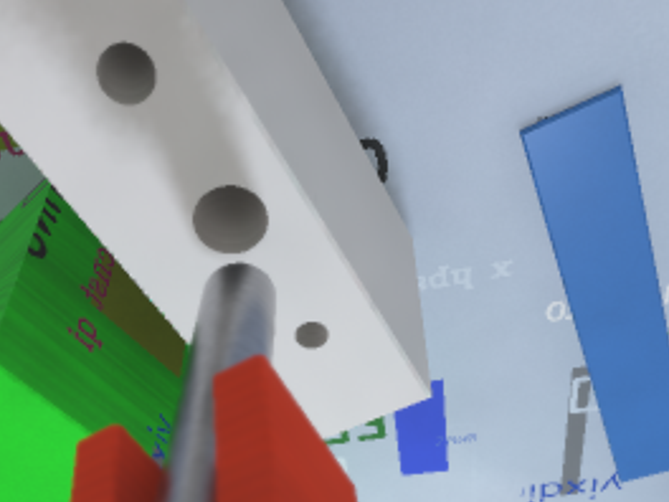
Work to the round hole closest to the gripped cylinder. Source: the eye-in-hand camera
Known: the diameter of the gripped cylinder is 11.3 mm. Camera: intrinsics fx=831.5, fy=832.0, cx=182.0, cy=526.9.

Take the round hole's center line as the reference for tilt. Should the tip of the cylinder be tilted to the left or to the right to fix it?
The tip should be tilted to the left.

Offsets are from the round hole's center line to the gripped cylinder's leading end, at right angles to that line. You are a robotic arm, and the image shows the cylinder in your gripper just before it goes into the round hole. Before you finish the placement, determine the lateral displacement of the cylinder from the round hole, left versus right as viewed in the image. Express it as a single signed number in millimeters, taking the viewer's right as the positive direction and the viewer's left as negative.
+2.6 mm

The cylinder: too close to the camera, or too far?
Too far

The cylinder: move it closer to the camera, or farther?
Closer

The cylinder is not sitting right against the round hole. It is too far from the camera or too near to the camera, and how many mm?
Too far from the camera, by 6.0 mm.

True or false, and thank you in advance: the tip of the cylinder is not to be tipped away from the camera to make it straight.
True
